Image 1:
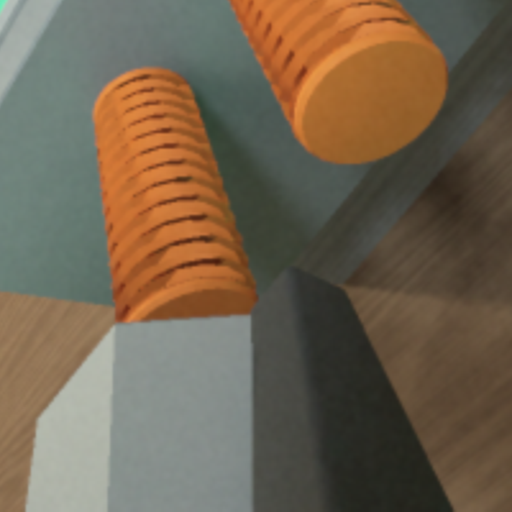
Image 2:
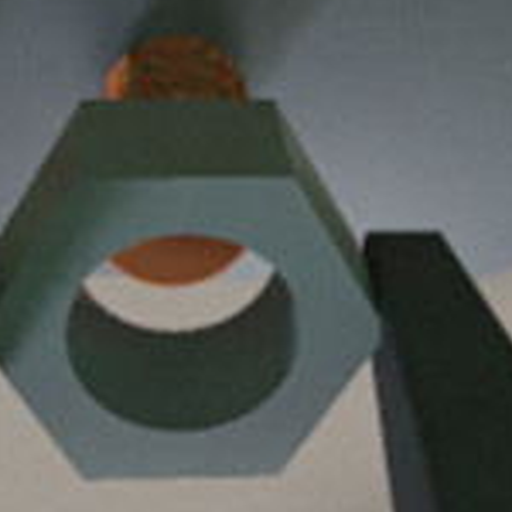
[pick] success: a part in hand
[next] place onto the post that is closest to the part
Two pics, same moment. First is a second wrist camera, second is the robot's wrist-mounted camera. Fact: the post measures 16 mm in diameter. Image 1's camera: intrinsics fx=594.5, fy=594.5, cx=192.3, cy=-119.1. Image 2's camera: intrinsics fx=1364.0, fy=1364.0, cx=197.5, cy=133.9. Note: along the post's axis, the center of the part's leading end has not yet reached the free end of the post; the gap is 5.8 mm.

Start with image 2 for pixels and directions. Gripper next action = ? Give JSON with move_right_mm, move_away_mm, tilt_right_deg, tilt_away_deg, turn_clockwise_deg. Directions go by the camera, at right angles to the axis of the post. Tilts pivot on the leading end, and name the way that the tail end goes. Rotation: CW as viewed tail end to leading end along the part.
{"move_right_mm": -0.5, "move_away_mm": -1.0, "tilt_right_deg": -3, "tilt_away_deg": -9, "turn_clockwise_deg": 0}
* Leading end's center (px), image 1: (196, 403)
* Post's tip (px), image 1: (193, 335)
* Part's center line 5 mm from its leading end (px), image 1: (200, 470)
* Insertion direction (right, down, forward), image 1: [-0.23, -0.40, 0.89]
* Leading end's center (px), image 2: (176, 242)
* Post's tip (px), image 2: (171, 206)
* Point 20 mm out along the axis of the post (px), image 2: (166, 302)
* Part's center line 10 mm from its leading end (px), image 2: (181, 309)
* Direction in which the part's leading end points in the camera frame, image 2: [-0.05, -0.43, 0.90]
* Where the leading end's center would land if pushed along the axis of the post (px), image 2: (177, 217)
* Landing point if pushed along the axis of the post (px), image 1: (182, 337)
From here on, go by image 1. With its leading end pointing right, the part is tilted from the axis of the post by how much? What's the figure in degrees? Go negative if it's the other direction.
+9
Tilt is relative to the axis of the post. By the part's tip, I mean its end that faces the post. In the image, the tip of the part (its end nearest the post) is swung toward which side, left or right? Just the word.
right
